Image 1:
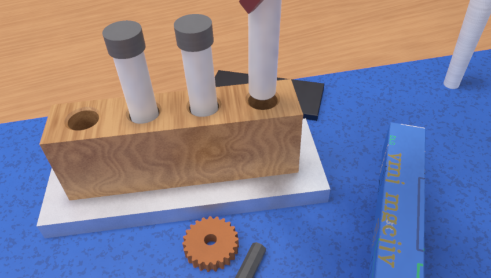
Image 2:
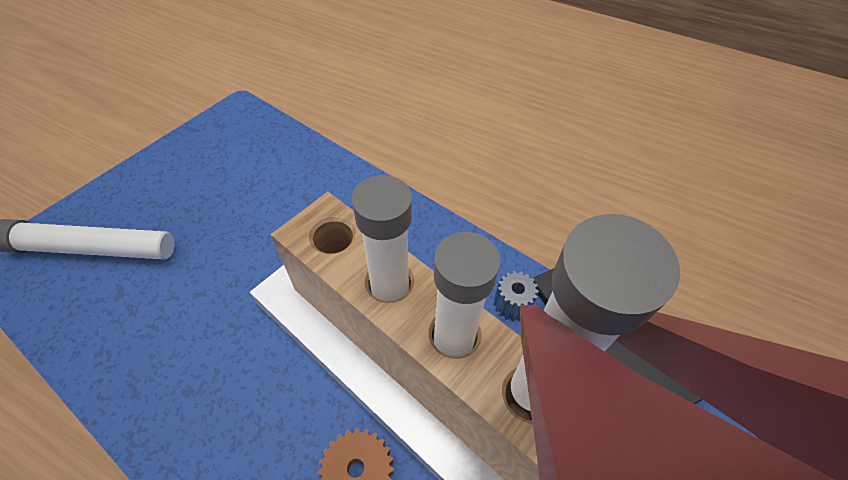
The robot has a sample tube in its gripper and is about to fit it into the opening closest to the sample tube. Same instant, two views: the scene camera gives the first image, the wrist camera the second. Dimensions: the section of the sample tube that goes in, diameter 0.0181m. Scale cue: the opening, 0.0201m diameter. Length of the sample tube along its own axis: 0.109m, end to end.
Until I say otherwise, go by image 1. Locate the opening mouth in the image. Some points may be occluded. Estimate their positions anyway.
(262,98)
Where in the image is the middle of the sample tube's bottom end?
(262,91)
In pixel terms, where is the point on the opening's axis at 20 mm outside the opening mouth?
(262,74)
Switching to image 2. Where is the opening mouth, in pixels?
(530,393)
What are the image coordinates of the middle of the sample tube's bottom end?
(533,388)
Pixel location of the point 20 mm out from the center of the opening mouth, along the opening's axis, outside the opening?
(541,377)
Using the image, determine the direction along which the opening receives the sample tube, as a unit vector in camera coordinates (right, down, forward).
[-0.01, 0.58, 0.82]
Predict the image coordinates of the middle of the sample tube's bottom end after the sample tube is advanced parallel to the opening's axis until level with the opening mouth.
(530,392)
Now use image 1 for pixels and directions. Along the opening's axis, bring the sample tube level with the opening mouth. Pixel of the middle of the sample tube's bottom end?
(262,98)
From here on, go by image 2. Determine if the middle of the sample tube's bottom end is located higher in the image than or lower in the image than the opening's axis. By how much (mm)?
Higher, 0.4 mm
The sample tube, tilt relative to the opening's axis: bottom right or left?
Right
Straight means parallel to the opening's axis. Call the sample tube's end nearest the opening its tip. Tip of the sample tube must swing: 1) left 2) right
1
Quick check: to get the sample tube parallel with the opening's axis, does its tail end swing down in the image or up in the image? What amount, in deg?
Up, 5.1°
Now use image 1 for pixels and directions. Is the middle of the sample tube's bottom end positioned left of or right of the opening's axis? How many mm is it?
Left, 0.3 mm
